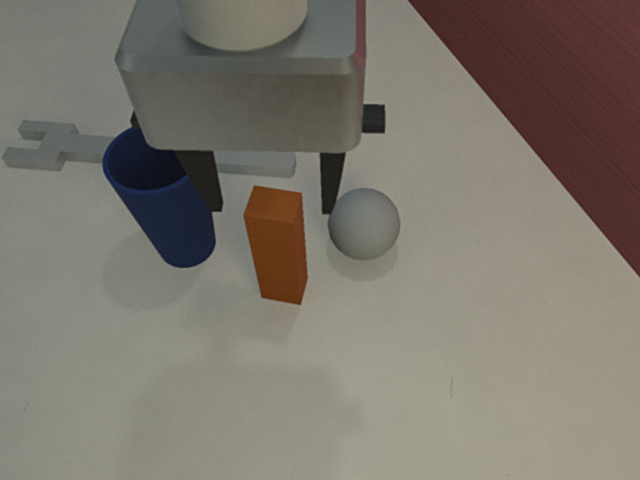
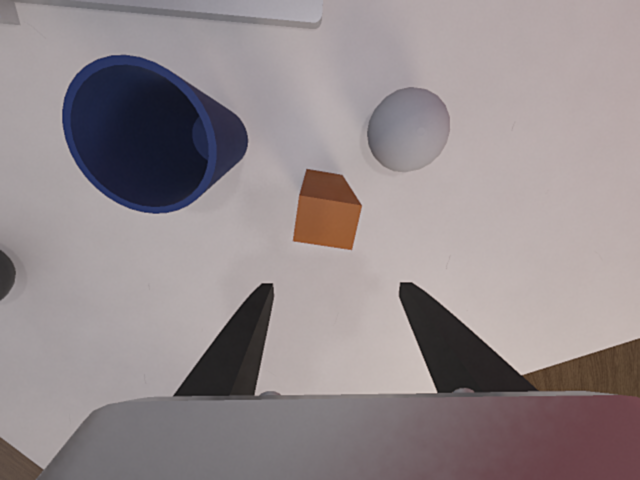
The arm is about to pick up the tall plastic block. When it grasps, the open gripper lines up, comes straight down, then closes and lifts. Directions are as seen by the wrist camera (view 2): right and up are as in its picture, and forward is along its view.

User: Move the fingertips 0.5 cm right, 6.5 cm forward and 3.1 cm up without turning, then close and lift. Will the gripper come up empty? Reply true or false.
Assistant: true

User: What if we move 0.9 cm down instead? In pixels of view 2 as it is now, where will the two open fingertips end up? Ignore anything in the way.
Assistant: [273, 309] and [398, 307]

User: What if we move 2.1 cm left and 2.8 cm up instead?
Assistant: [227, 227] and [352, 226]

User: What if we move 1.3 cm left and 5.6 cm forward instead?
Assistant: [268, 273] and [354, 273]

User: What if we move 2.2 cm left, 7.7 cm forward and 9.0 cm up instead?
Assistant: [261, 146] and [338, 146]

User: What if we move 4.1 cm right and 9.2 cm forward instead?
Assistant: [346, 268] and [417, 267]

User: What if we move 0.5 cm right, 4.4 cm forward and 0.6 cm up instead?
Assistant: [293, 266] and [385, 265]

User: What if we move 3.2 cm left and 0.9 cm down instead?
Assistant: [202, 308] and [327, 307]

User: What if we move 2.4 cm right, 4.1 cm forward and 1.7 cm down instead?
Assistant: [326, 306] and [419, 305]
